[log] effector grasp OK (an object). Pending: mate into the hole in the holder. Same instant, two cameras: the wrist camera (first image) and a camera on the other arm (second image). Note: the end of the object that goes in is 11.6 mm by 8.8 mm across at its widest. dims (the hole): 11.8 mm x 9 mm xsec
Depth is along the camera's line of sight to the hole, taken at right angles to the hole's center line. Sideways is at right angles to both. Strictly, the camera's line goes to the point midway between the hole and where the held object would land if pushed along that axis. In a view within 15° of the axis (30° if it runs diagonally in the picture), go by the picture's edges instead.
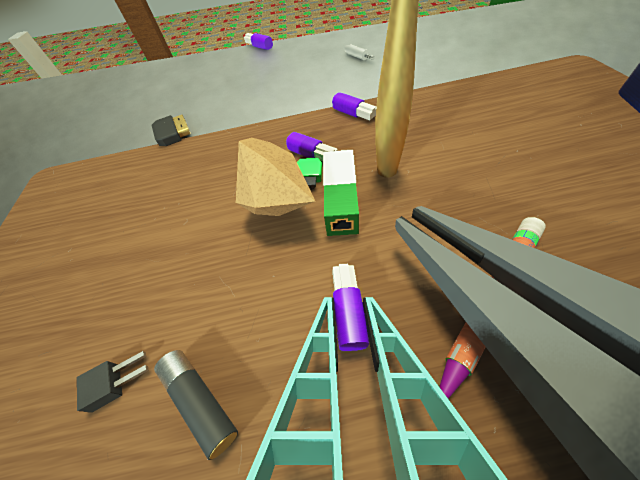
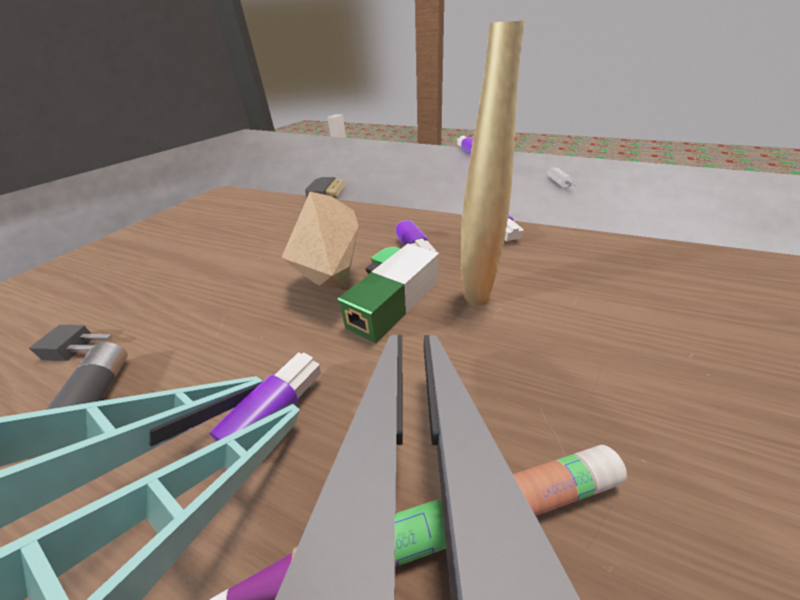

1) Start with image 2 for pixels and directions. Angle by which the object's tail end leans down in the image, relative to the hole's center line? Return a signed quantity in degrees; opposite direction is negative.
3
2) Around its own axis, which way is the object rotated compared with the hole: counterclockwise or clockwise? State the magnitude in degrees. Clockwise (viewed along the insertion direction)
Clockwise, 6°
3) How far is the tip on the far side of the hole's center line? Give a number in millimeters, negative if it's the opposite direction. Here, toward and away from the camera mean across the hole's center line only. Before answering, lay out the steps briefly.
Image 2: tip at (310, 363), hole at (356, 321)
Image 1: tip at (342, 268), hole at (342, 225)
Let g be the gap along the axis, d the offset away from image 2's camera, and s the offset downward in image 2
s ≈ 0.0 mm
In image 2 it looks 27.0 mm out along the axis: 0.86 g + 0.5 d = 27.0
In image 1 it looks -0.8 mm across the axis (right is positive): -0.63 d + 0.77 s = -0.8
Solving: g = 30.7 mm, d = 1.3 mm
Answer: 1.3
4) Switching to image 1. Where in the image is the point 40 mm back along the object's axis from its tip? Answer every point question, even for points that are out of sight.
(353, 339)
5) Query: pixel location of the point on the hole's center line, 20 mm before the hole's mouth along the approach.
(343, 252)
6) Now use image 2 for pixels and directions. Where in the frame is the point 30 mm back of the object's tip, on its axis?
(255, 417)
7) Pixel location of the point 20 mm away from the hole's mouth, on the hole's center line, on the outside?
(328, 347)
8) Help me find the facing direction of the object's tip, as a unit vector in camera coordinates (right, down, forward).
[0.50, -0.55, 0.66]
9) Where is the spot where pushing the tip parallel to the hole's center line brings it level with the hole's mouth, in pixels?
(355, 322)
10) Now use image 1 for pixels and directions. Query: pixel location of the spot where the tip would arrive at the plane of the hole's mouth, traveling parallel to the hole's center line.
(340, 226)
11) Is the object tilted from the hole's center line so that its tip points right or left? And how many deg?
Left, 5°
